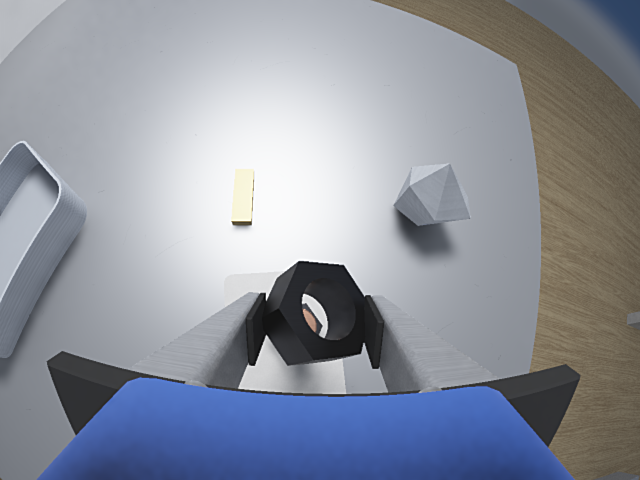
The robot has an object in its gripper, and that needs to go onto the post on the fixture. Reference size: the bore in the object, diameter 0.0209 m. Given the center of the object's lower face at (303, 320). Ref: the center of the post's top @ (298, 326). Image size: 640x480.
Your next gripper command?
Swing the object's tail end 26.1° left and 11.0° down in the image, pivoting on its leading end. Shift the object 1 mm down in the image. Then guide it straight on.
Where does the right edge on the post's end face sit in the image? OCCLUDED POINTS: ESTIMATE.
(315, 326)
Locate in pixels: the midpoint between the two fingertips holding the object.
(315, 315)
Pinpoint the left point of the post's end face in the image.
(280, 326)
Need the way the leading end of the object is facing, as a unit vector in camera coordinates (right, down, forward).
[-0.54, 0.44, 0.72]
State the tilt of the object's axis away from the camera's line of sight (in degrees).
33.5°
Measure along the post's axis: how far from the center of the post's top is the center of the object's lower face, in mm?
Unclear when looking along the axis: about 39 to 55 mm. A side view would help.
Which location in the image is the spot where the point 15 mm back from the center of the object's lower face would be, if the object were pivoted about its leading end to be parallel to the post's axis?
(307, 318)
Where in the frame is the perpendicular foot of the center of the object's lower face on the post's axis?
(304, 322)
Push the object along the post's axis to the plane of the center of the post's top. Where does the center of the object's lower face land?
(297, 324)
